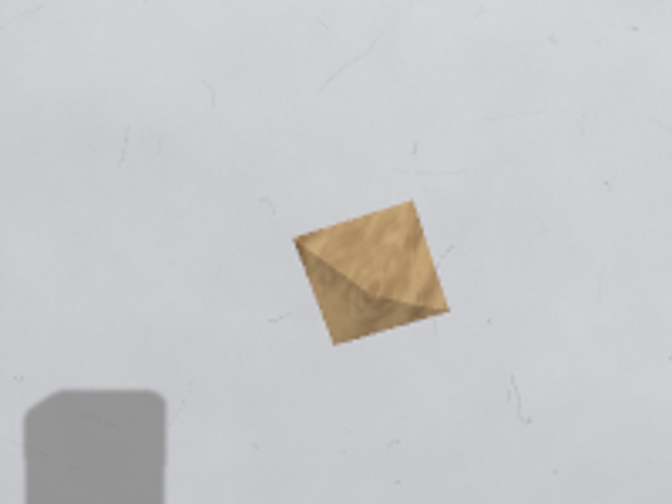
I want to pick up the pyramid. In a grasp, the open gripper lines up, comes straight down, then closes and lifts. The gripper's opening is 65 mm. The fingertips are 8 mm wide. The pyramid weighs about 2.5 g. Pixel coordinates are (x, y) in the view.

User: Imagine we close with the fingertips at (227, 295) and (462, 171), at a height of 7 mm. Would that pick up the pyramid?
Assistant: No.
